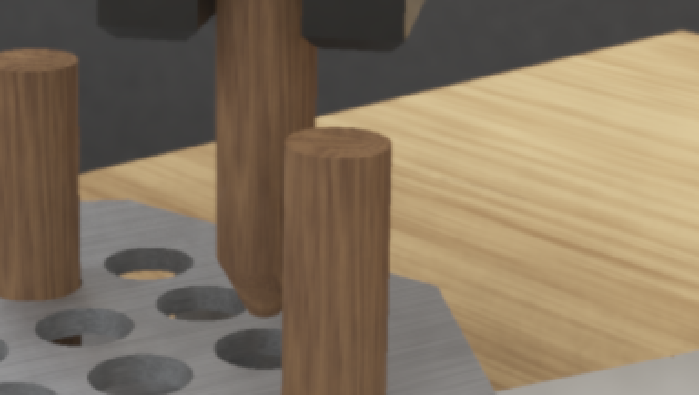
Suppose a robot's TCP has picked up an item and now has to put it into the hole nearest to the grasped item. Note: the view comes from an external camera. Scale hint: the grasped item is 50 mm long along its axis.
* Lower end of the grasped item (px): [264, 311]
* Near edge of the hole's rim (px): [264, 369]
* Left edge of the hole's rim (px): [213, 348]
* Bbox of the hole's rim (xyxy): [213, 328, 314, 369]
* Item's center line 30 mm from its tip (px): [265, 84]
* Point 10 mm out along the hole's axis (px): [265, 274]
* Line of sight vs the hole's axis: 67 degrees
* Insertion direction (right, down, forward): [-0.02, 0.98, 0.21]
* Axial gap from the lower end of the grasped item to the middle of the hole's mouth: 5.1 mm
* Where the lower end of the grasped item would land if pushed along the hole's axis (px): [264, 348]
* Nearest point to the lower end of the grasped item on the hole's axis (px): [264, 311]
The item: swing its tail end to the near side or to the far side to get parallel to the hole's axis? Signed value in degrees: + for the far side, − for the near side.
0
